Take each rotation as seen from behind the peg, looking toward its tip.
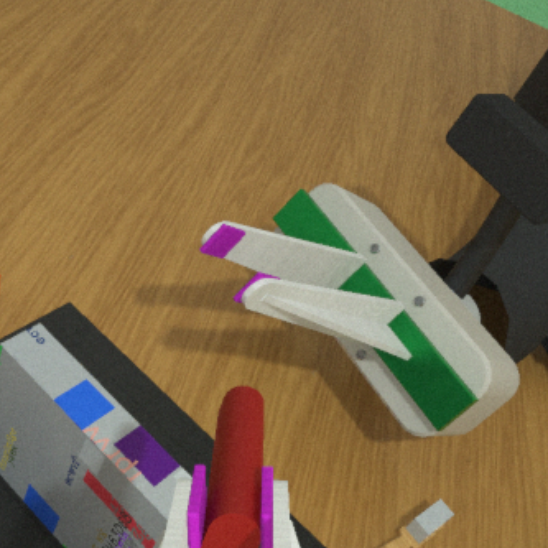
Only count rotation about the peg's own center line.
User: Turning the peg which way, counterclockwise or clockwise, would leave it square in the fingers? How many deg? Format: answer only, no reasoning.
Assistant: 20° counterclockwise
